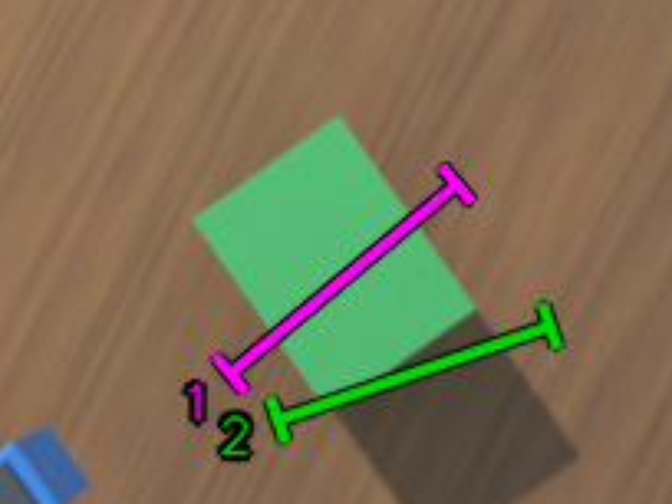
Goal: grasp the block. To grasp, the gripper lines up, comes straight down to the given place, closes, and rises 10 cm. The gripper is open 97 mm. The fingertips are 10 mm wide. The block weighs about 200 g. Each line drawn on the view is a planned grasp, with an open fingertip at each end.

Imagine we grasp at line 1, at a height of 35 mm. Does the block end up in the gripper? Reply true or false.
true
